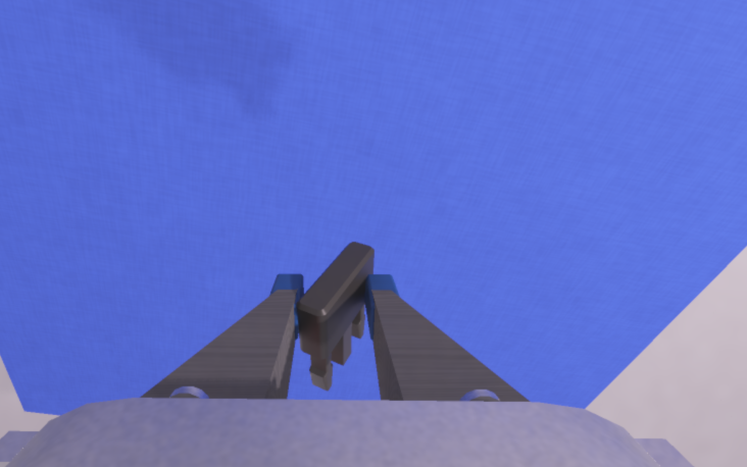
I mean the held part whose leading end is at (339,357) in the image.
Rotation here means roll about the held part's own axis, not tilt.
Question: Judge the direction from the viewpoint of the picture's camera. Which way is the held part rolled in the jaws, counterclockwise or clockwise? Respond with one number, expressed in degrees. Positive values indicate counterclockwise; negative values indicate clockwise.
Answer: -28
